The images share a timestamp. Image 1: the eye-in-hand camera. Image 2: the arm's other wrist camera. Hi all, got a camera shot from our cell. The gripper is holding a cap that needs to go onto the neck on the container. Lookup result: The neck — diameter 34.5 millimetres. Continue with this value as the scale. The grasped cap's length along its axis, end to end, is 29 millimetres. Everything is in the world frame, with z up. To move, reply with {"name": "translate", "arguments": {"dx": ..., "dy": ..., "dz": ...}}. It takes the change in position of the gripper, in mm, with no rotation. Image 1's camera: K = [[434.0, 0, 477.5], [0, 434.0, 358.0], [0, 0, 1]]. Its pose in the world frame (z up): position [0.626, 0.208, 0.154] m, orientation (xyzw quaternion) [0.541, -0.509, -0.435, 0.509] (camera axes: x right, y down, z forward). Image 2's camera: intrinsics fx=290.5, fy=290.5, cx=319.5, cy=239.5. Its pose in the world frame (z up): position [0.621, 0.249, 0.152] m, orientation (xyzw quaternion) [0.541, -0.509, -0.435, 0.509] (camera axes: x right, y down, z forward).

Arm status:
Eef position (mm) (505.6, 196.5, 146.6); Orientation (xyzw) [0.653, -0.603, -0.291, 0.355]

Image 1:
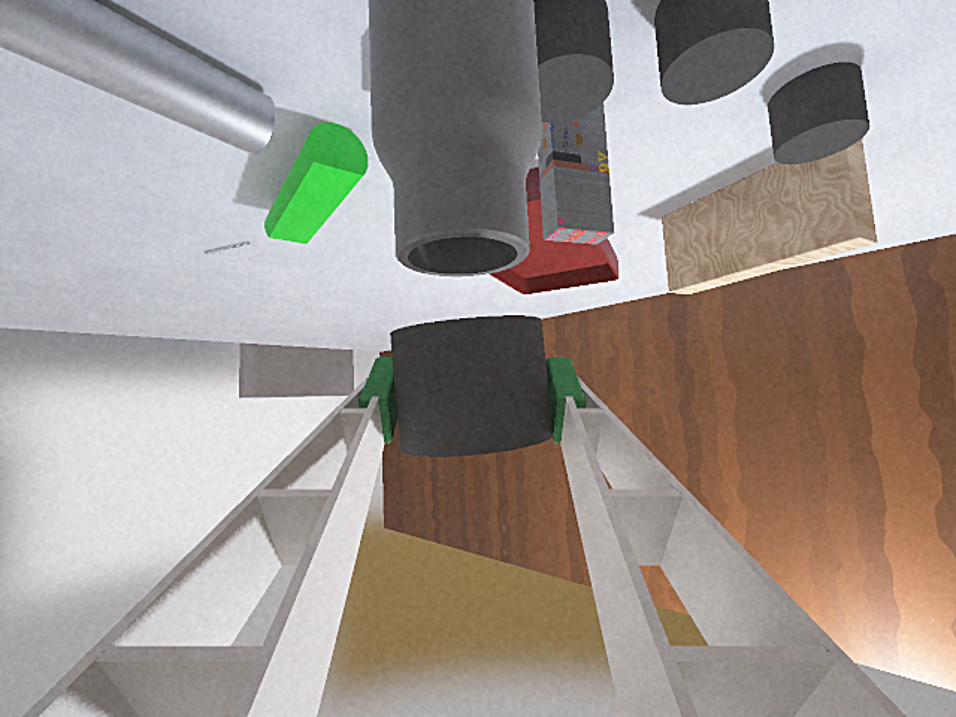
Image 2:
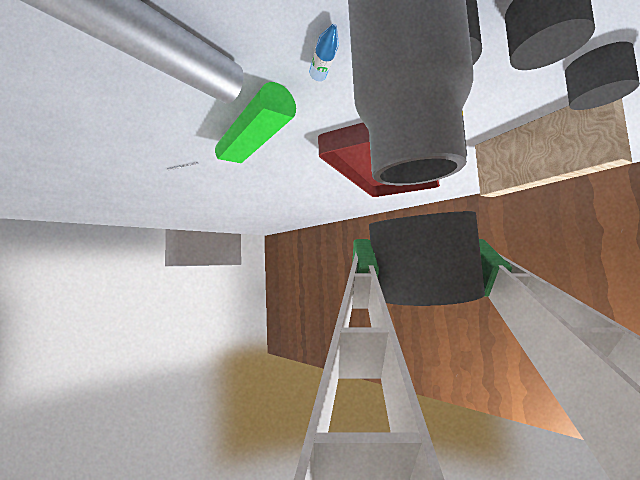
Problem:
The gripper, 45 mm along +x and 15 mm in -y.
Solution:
{"name": "translate", "arguments": {"dx": 45.0, "dy": -15.0, "dz": 0.0}}
